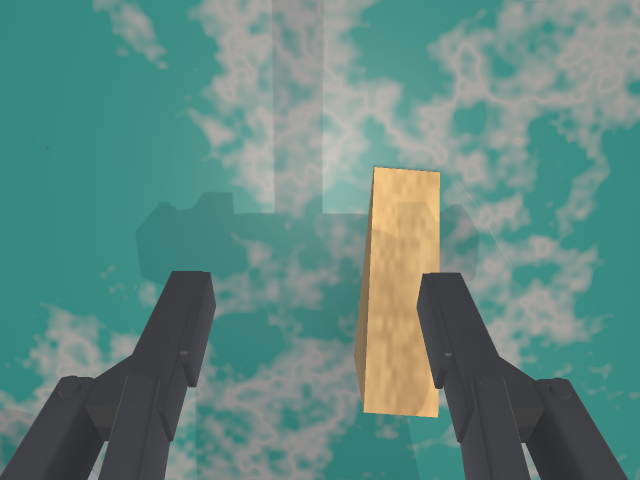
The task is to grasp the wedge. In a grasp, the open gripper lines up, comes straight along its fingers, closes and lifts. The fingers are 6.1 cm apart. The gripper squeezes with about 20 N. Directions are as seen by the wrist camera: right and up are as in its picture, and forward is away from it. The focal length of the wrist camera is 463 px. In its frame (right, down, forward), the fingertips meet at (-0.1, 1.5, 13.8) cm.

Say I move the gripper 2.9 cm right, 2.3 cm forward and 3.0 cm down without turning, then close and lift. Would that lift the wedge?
No

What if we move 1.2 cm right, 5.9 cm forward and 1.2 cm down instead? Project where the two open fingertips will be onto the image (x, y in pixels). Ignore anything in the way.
(274, 301) and (417, 302)
